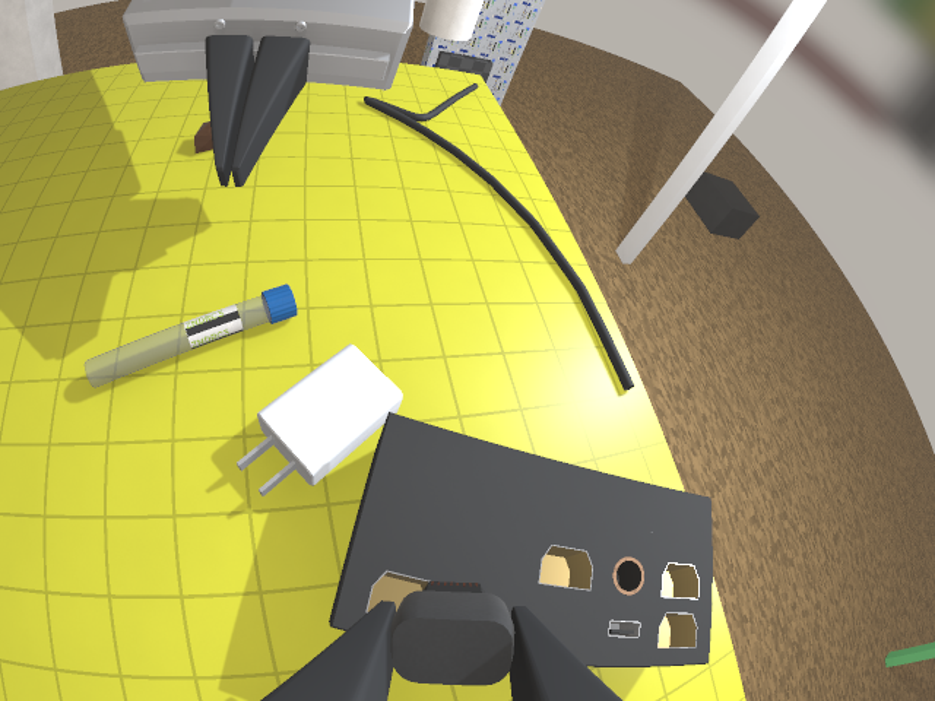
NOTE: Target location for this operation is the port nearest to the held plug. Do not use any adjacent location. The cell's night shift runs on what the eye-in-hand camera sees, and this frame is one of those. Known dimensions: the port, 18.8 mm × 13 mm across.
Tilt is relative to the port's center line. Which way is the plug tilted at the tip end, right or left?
Right

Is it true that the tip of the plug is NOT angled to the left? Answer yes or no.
yes

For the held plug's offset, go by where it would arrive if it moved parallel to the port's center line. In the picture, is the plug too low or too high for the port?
It's too low in the picture.

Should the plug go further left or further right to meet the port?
left

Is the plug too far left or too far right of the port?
right

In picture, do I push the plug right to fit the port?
No

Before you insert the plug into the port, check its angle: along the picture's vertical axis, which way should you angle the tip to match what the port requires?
Down

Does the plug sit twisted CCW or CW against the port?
It sits twisted 11° CCW.

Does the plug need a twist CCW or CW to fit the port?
It needs an 11° twist CW.

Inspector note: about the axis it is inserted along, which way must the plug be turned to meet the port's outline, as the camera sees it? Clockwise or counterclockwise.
clockwise
